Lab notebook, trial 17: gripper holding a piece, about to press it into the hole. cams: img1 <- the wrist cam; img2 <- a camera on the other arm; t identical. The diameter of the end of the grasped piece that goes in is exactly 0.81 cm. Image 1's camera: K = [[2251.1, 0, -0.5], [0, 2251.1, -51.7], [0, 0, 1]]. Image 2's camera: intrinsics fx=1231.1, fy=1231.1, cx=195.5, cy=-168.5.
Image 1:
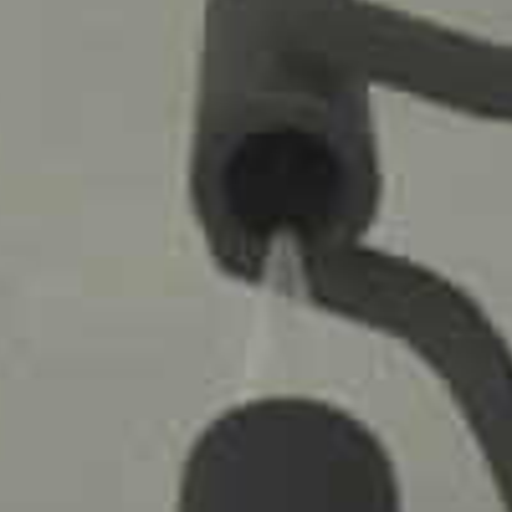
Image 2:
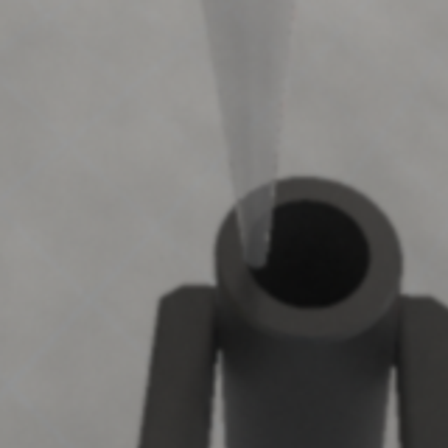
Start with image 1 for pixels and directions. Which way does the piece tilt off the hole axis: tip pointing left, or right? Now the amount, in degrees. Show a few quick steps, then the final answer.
Tip at [283, 240]
30 mm back along its center line: [286, 407]
If it were straight, that would be at [286, 407]
The difference has a component of 0.0 px left
At about 15.16 px/mm, that's 0.0 / 15.16 = 0.0 mm
Its rear end leans asin(0.0 / 30) = 0° that way
Final answer: 0 degrees

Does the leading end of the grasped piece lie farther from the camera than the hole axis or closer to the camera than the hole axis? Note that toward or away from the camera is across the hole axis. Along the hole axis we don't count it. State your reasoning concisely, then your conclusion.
Image 1: tip at [283, 240], hole at [284, 186]
Image 2: tip at [255, 258], hole at [307, 252]
Let g be the gap along the axis, d the offset away from image 1's camera, and s the offset to the right in image 1
s ≈ -0.2 mm
In image 1 it looks 4.3 mm out along the axis: 0.35 g + 0.94 d = 4.3
In image 2 it looks -0.7 mm out along the axis: 0.54 g - 0.27 d - 0.79 s = -0.7
Solving: g = 0.6 mm, d = 4.4 mm
Final answer: Farther
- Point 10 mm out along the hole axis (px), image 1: [285, 232]
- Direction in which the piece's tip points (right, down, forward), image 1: [0.11, -0.25, 0.96]
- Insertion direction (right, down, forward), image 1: [0.11, -0.25, 0.96]
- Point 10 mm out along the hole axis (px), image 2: [309, 175]
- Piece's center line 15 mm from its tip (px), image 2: [252, 139]
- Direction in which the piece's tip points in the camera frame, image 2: [0.04, 0.78, 0.62]
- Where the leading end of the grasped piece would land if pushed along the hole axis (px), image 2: [255, 263]
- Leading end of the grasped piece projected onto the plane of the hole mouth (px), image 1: [283, 237]

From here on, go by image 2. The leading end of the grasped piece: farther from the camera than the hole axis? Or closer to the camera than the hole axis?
Closer

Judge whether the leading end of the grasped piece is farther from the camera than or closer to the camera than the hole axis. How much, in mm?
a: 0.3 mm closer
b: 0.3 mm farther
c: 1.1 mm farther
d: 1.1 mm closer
d
